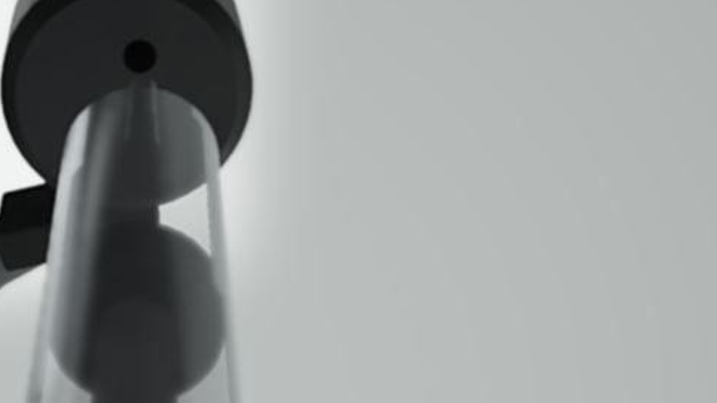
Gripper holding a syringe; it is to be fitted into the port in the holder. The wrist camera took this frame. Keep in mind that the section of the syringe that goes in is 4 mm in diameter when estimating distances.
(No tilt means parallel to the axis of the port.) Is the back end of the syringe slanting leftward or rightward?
It slants leftward.
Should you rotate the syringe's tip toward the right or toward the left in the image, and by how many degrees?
Toward the left, 2°
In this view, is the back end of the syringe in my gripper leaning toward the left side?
Yes
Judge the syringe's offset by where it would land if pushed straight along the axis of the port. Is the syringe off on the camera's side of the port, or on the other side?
the other side
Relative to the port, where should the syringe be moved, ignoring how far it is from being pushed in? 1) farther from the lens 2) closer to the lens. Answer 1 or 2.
2
